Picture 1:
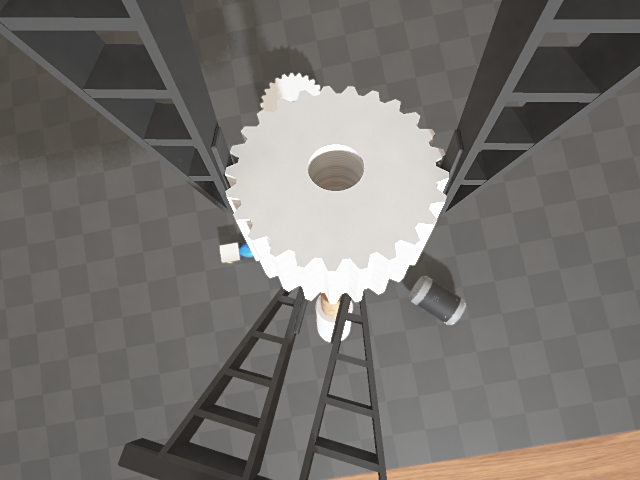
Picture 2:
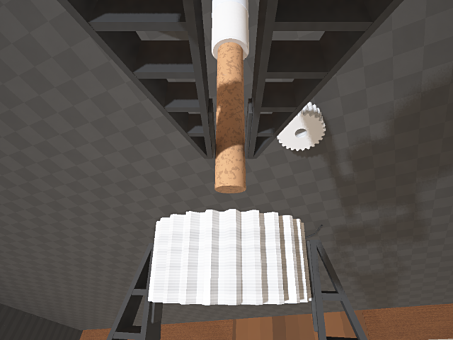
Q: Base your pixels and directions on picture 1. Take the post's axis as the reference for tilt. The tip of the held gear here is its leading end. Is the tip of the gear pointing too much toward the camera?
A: No
